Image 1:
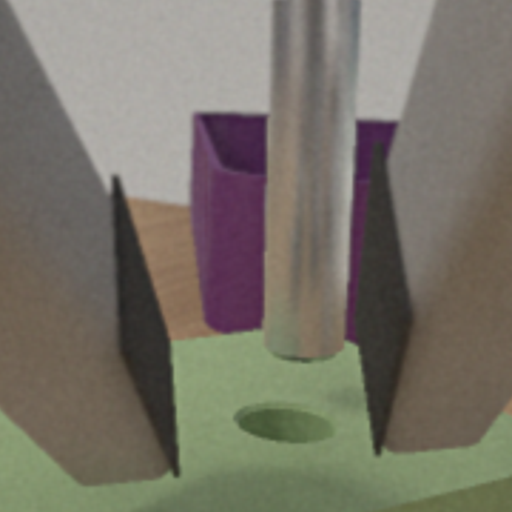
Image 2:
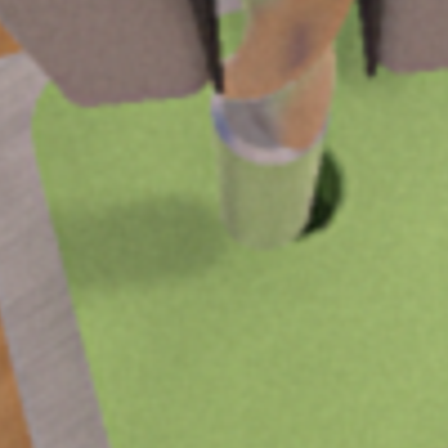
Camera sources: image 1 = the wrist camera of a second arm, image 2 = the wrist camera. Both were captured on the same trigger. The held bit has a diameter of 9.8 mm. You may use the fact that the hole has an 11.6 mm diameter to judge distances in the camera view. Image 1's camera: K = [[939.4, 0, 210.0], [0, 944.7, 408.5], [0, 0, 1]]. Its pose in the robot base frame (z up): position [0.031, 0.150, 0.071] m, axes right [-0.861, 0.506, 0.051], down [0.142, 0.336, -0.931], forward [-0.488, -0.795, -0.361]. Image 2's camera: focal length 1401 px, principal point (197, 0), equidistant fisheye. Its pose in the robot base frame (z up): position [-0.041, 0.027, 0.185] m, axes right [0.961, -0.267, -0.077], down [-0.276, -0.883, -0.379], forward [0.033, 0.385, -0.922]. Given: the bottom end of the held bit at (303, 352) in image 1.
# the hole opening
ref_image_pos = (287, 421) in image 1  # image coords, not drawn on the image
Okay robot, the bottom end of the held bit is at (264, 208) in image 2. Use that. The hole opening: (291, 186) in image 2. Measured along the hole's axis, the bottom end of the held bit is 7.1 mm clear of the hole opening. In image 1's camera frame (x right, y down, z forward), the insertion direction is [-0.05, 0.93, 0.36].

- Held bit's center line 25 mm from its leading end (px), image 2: (267, 150)
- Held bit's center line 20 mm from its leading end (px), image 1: (309, 183)
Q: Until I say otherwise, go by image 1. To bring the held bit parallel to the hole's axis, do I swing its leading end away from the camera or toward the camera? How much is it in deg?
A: 0.5° away
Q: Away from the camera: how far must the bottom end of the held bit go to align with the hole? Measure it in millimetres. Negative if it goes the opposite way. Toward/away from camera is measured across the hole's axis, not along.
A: -5
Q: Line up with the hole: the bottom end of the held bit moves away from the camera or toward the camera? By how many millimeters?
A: 5 mm toward
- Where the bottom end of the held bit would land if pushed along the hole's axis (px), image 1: (298, 407)
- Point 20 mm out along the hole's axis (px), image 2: (288, 136)
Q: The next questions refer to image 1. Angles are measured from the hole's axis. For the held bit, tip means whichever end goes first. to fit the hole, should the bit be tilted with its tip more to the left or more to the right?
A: left
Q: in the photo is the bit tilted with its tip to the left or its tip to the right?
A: right
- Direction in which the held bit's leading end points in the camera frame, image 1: [0.00, 0.94, 0.35]
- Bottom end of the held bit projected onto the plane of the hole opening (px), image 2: (265, 223)
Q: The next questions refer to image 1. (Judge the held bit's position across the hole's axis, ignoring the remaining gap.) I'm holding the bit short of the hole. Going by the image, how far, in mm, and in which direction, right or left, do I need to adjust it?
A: 1 mm, left
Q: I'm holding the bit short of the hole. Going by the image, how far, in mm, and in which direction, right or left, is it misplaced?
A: 1 mm, right
